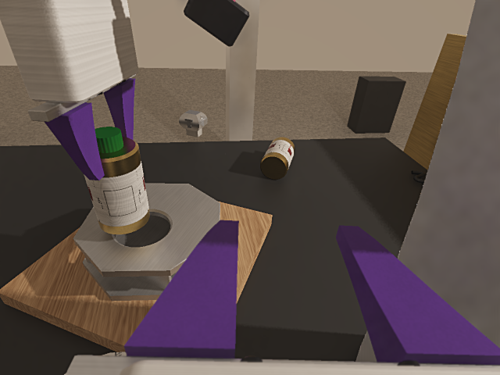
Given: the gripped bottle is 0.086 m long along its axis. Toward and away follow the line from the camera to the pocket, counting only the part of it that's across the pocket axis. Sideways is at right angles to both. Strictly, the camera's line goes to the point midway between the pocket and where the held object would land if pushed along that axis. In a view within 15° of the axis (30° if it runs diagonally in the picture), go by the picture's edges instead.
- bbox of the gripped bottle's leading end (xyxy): [102, 206, 147, 234]
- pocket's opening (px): x=142, y=226

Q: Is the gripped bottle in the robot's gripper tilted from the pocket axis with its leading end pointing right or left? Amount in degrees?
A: 1 degree left

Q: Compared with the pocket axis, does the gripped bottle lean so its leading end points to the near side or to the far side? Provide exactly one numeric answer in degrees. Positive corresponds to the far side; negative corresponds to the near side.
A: 1
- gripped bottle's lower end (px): x=125, y=219
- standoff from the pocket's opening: 9.1 mm

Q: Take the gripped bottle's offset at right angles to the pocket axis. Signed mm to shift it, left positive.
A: -13.2 mm
